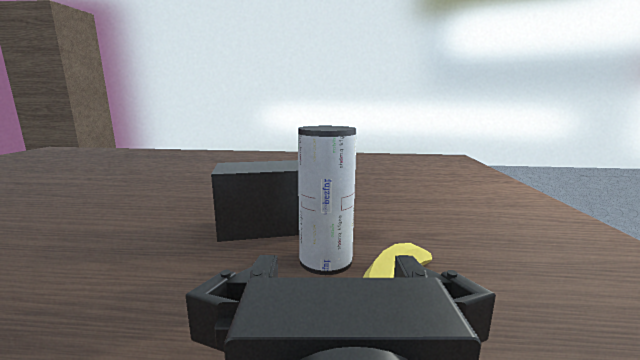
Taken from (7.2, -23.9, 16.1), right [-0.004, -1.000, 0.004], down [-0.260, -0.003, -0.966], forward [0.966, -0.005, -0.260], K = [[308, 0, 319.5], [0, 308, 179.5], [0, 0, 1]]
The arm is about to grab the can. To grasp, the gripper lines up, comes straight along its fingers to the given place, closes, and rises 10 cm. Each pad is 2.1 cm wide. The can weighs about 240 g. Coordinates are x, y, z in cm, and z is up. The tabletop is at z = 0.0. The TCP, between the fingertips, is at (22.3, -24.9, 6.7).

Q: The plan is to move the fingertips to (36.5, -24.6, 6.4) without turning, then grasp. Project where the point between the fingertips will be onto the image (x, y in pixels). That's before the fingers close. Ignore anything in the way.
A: (325, 197)

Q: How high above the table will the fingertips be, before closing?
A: 6.4 cm

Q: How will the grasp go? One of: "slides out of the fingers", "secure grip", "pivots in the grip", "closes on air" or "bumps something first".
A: secure grip

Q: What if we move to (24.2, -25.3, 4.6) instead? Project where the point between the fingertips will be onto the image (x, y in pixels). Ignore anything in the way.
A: (341, 285)

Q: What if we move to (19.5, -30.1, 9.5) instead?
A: (460, 250)

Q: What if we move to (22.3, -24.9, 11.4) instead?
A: (337, 190)

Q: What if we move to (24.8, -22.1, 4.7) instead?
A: (290, 279)
